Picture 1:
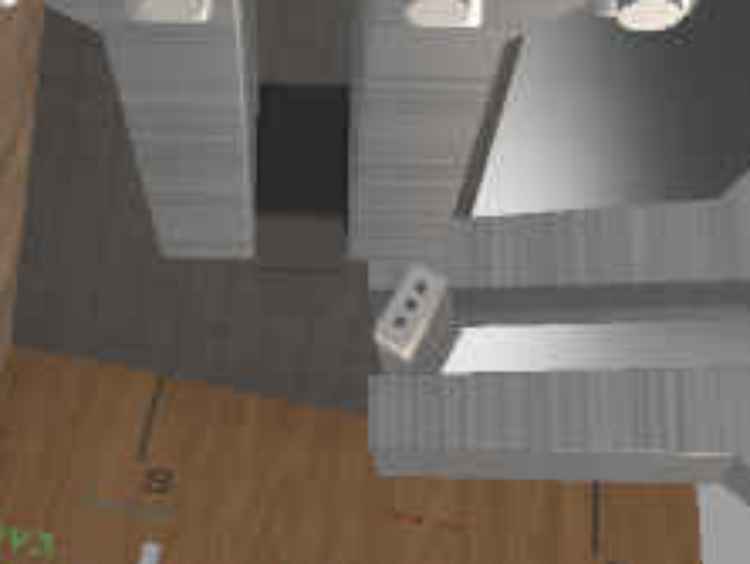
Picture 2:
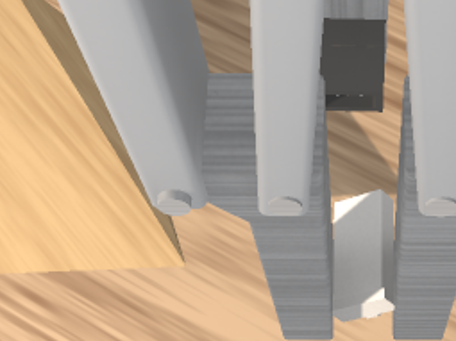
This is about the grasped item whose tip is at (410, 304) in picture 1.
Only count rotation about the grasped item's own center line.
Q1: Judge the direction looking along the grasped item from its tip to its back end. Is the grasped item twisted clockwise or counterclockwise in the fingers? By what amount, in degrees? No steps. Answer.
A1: clockwise, 31°

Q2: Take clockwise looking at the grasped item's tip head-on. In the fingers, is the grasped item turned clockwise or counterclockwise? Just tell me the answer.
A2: clockwise
